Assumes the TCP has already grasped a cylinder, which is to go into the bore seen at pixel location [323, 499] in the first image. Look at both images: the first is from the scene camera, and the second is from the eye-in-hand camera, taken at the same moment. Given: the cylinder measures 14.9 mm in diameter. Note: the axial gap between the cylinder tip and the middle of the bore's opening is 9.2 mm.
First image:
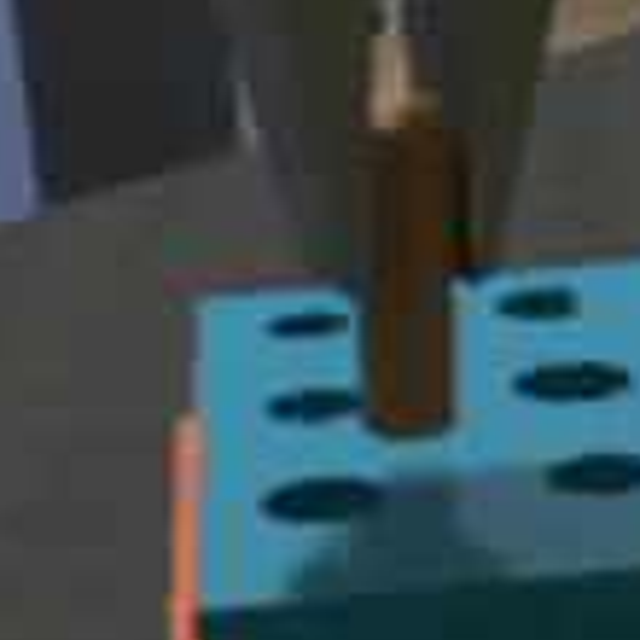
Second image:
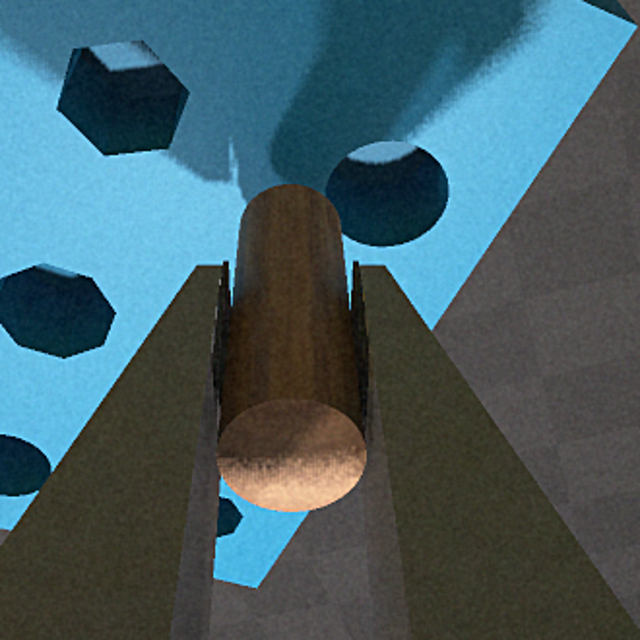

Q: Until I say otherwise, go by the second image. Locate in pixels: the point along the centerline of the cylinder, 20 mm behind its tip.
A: (290, 303)
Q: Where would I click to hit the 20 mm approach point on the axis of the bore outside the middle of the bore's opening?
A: (399, 274)
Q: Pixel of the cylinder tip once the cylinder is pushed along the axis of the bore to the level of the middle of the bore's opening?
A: (290, 197)
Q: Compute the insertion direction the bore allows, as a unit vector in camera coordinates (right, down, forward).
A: [0.00, -0.62, 0.79]
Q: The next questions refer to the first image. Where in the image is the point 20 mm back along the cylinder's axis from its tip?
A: (404, 297)
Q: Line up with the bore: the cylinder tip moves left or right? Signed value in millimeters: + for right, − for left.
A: -14
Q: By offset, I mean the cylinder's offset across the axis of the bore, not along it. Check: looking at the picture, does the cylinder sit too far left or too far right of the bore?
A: Too far right
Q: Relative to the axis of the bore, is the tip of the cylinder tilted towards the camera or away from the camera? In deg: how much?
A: 6° away
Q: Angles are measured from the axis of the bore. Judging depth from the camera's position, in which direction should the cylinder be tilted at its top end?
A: Away from the camera's position
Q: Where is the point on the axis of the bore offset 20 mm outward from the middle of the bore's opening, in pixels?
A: (311, 372)
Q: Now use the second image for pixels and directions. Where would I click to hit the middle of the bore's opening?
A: (386, 196)
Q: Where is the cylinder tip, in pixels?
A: (290, 230)
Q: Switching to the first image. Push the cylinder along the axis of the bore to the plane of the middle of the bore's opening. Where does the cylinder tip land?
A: (413, 477)
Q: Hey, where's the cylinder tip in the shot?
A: (408, 420)
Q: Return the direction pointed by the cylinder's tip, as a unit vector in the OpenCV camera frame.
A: [0.00, 0.87, 0.49]
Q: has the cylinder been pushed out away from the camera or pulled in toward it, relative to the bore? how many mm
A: pushed out away from the camera, 6 mm
